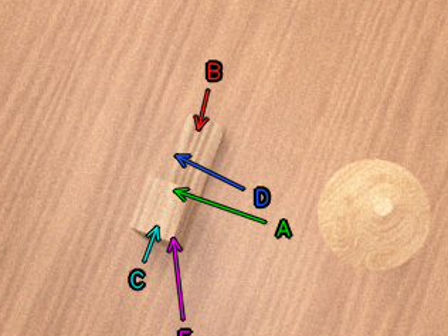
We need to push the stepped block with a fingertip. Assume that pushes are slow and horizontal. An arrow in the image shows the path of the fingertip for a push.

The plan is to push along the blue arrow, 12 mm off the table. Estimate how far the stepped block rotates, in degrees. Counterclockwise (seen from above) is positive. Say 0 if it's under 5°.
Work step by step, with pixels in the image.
The push goes from (243, 188) to (176, 156).
In the image, it goes mostly left.
The center of mass is at (175, 199).
The push's line passes above the center of mass.
Pushing left, above the center of mass, turns it counterclockwise.
Answer: 37
